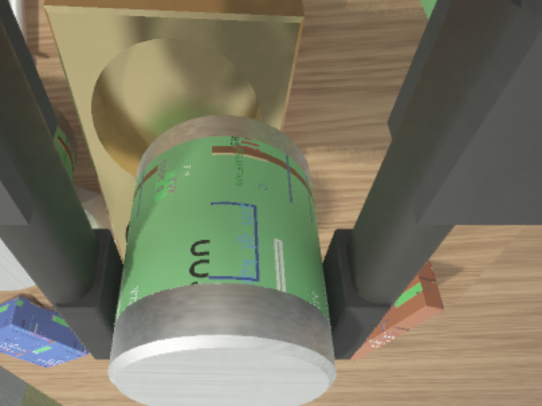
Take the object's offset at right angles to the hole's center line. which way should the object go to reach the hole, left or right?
left

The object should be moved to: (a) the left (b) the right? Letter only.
a

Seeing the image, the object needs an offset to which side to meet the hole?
The left
